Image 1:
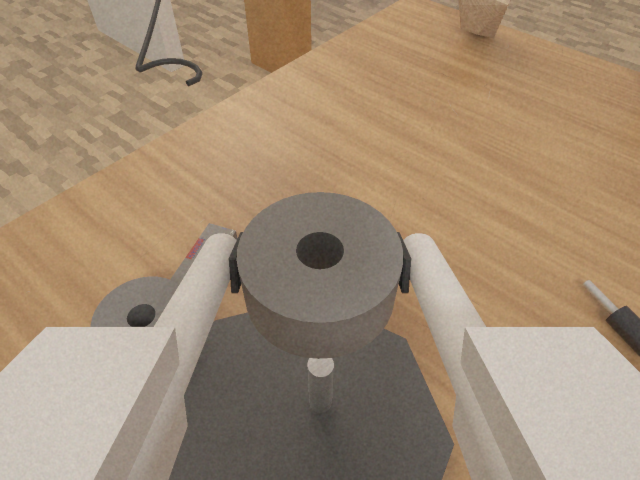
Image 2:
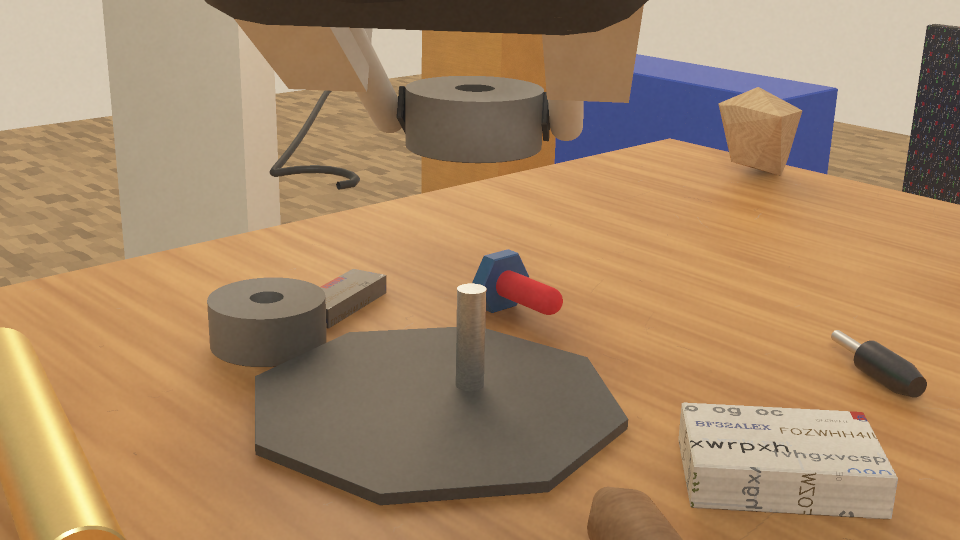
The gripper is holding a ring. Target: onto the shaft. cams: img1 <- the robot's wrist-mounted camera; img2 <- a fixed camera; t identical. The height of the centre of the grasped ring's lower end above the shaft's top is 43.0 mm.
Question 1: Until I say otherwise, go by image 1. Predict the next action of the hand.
It's lined up and straight, so guide it straight on.

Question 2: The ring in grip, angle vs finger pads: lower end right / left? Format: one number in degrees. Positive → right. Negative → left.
0

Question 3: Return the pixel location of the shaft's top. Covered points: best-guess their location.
[320, 364]

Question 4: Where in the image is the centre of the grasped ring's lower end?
[319, 290]

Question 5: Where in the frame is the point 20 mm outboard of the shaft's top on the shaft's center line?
[320, 334]

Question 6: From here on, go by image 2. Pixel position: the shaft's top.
[471, 288]

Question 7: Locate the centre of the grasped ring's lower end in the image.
[473, 146]

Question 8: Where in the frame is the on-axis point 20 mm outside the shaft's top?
[472, 224]

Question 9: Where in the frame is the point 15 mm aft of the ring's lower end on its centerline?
[474, 94]

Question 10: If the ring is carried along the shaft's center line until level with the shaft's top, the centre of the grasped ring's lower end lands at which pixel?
[470, 288]

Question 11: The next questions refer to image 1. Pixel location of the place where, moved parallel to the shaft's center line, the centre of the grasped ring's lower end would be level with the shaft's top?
[319, 364]
